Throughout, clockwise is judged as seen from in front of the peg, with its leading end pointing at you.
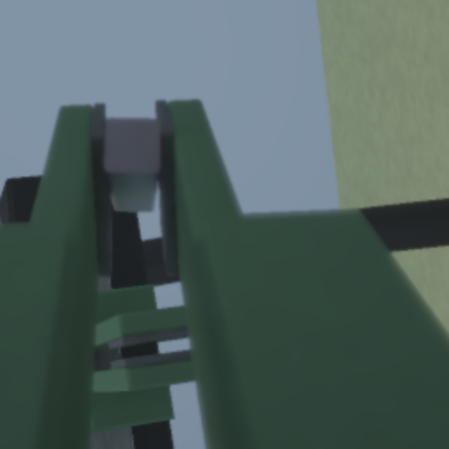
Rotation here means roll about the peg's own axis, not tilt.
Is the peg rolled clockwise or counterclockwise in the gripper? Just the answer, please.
Counterclockwise
